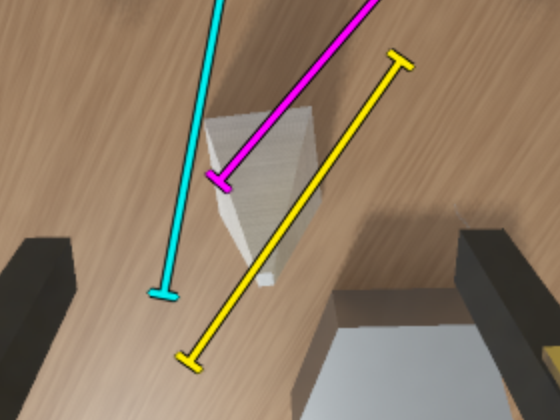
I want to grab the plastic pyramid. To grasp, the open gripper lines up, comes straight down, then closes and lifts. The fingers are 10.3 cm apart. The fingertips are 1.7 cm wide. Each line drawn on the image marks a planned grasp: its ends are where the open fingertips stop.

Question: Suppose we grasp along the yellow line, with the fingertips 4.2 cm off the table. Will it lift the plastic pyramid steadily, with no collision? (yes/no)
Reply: yes
